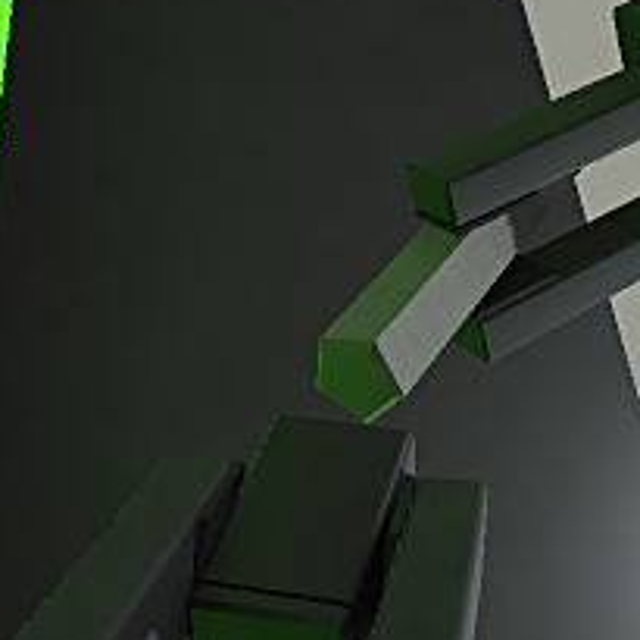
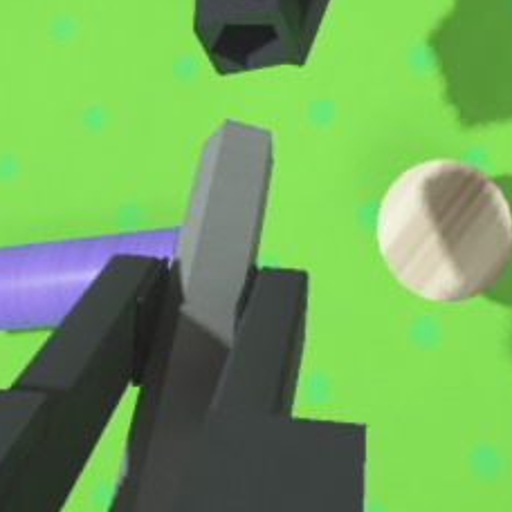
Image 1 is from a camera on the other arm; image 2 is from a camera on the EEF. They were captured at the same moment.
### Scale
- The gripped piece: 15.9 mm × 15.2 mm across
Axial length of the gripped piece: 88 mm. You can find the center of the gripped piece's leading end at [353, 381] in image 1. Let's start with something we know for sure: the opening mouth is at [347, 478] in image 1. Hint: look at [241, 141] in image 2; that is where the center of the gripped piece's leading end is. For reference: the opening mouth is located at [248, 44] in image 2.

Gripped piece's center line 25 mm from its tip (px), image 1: [425, 297]
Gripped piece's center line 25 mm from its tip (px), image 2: [221, 238]
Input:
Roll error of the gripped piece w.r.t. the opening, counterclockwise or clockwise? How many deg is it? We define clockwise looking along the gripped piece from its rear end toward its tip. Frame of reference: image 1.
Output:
Clockwise, 12°
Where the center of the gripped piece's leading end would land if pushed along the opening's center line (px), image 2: [243, 61]
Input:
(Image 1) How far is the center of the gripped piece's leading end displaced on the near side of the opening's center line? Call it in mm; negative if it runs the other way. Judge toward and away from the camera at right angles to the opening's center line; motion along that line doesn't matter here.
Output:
-4.7
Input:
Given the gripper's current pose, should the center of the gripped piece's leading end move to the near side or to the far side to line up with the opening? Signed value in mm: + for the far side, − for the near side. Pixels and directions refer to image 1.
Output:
-4.7
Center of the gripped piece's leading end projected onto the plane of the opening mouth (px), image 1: [308, 488]
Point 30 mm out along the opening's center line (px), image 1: [402, 335]
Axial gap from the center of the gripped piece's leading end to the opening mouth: 21.5 mm
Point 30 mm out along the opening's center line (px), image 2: [246, 161]
